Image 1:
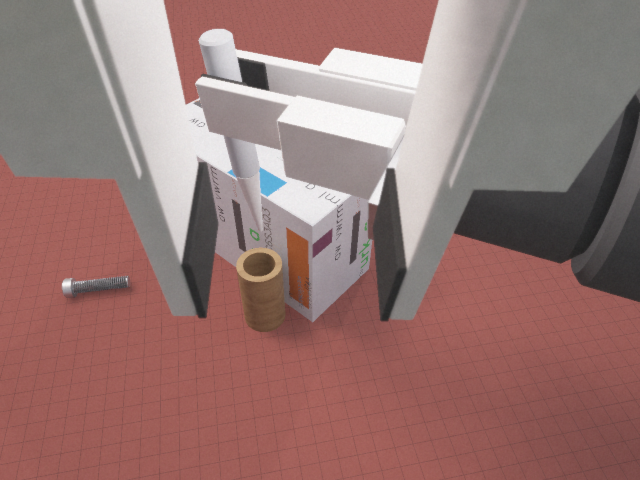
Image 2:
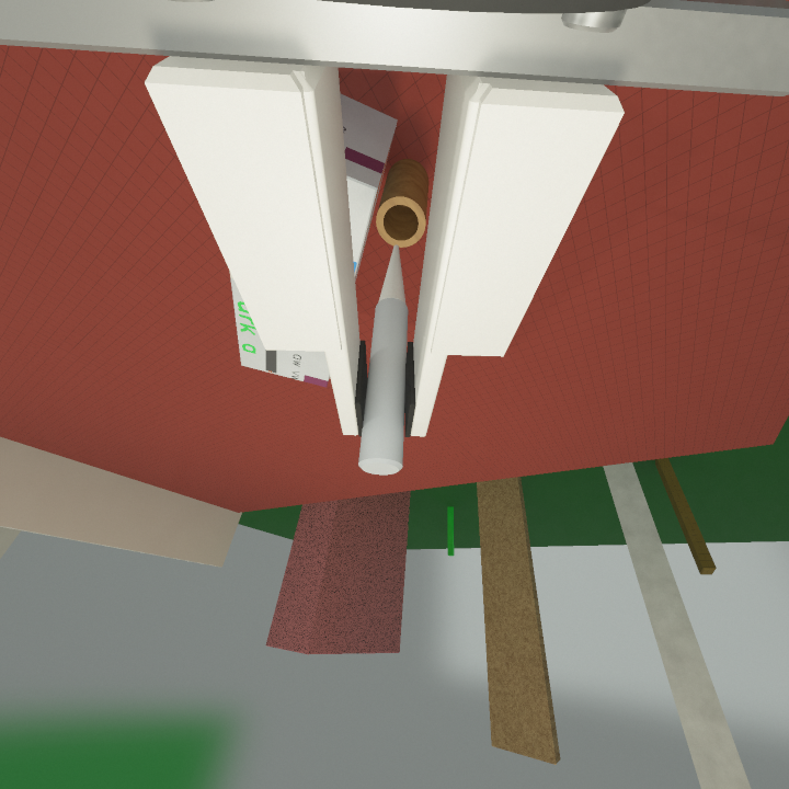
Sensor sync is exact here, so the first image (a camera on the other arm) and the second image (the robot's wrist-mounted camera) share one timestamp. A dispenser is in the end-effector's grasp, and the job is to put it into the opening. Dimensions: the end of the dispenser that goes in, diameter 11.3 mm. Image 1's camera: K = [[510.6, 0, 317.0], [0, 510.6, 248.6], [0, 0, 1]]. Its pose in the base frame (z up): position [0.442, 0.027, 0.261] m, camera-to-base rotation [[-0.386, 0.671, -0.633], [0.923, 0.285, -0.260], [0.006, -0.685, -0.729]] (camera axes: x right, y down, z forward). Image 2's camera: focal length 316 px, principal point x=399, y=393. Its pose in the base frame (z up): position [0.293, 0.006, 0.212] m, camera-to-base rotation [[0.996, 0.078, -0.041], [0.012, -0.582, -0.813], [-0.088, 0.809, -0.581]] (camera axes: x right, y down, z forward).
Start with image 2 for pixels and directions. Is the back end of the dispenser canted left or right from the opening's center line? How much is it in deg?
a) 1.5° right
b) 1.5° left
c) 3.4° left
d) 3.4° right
d
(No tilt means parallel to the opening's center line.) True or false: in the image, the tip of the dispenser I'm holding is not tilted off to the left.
False
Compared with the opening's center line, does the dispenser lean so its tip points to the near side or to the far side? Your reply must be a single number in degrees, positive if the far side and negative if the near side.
-3.8
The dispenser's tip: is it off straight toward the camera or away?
Toward, by 3.8°.
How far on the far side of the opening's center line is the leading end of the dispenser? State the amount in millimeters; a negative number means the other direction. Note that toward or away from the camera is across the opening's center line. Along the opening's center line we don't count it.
-3
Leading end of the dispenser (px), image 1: x=260, y=230
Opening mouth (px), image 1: x=259, y=264
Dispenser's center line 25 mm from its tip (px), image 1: x=252, y=193
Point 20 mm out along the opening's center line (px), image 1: x=256, y=239
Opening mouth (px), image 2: x=400, y=223
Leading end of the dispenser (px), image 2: x=396, y=247
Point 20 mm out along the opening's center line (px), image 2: x=397, y=244
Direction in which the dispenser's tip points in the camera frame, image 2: [0.04, -0.85, 0.52]
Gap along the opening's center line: 28 mm
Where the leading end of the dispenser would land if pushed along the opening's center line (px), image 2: x=401, y=216
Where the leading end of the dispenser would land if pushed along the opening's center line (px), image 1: x=264, y=266
